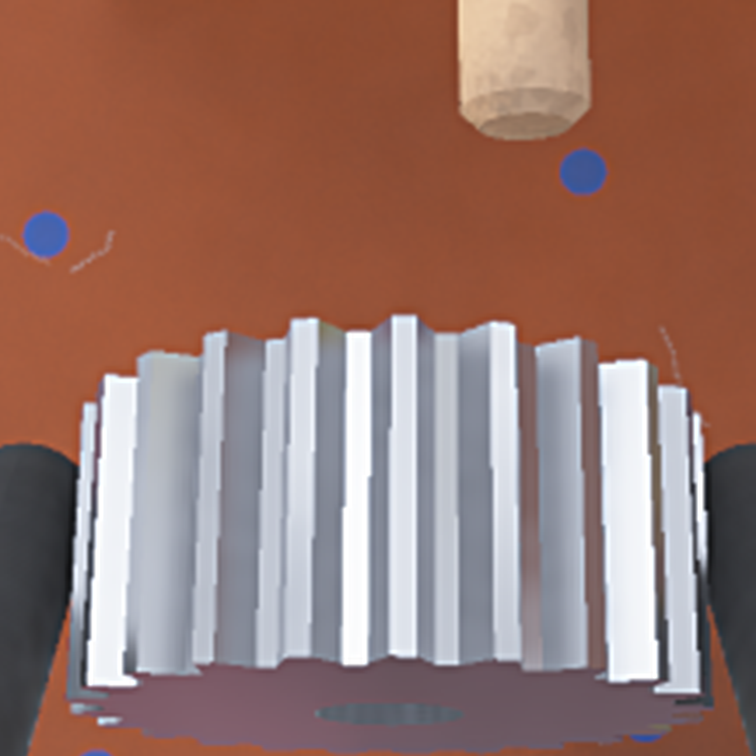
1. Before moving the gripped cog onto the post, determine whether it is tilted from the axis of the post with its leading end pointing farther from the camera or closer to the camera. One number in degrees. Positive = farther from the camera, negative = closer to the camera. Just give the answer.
13
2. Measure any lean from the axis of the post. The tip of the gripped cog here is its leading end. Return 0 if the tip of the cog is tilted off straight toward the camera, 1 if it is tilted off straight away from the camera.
1
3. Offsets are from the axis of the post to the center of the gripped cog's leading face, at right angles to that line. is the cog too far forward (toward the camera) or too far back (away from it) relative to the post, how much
too far forward, 7.9 mm
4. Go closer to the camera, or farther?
Farther.
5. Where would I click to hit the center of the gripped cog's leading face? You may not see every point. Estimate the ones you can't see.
[391, 434]
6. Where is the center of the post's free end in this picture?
[525, 126]
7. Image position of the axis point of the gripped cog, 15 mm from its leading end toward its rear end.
[389, 636]
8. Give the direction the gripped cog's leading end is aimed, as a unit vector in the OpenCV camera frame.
[0.01, -0.96, 0.27]
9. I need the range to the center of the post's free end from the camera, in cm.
13.0 cm
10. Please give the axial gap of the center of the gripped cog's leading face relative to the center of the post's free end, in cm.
2.48
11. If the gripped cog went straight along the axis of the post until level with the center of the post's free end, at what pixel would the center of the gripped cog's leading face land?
[385, 99]
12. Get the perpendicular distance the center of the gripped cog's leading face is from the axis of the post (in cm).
1.32
